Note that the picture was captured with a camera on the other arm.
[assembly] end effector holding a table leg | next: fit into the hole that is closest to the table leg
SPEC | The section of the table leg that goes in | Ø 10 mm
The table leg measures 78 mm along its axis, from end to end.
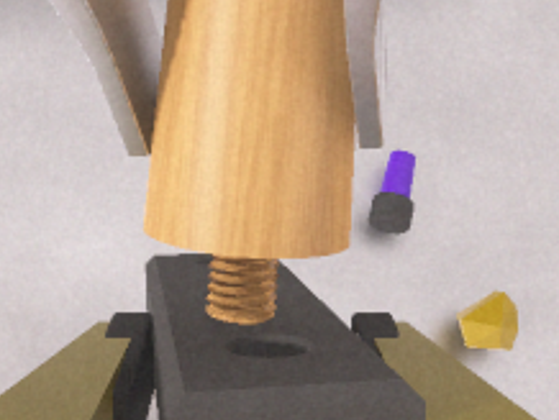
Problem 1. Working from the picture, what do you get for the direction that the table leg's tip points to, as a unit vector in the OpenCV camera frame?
[-0.08, 0.98, 0.18]
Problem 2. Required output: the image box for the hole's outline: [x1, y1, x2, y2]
[231, 335, 308, 356]
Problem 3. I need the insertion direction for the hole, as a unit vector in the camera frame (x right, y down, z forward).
[0.02, 0.99, 0.12]
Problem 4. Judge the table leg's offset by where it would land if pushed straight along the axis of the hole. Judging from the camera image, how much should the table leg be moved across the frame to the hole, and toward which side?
4.0 mm toward the right
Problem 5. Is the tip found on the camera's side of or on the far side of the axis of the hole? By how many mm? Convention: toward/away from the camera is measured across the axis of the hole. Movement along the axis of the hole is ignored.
Far side, 3.3 mm
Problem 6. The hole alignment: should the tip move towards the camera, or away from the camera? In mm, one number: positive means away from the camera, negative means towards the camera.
-3.3
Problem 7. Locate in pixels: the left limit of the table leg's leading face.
(206, 311)
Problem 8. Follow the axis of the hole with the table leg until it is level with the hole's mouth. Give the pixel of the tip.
(241, 339)
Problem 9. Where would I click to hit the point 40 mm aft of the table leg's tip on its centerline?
(263, 25)
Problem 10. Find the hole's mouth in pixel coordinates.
(269, 345)
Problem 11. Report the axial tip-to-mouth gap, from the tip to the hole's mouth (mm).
3.8 mm
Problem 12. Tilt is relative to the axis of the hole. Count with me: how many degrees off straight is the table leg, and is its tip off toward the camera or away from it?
3.7 degrees, away from the camera.
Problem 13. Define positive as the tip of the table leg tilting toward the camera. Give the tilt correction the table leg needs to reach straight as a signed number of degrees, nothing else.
3.7
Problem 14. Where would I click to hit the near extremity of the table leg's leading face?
(240, 324)
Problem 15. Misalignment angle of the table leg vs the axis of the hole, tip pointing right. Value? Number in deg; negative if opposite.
-5.5
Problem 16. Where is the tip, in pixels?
(240, 313)
